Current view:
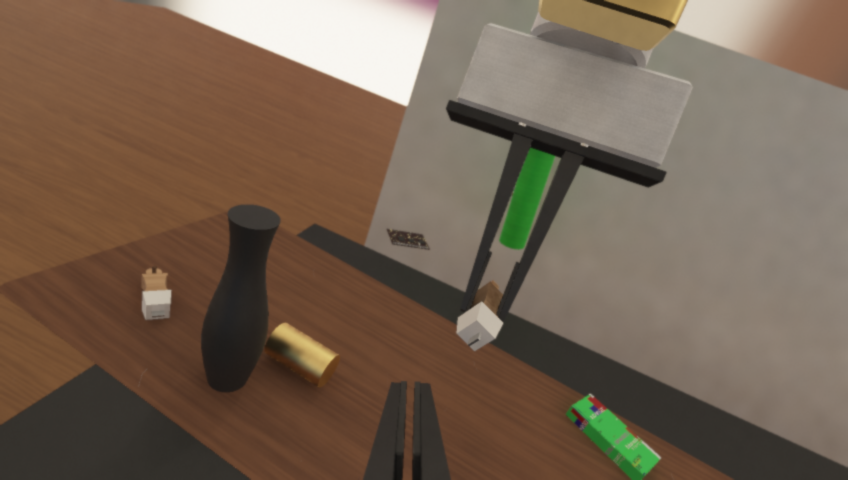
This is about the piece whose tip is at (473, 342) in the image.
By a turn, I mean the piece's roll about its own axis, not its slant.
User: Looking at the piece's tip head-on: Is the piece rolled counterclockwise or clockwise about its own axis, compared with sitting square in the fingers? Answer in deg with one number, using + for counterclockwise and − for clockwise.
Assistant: -29
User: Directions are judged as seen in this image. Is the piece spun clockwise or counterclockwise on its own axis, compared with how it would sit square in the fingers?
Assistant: clockwise
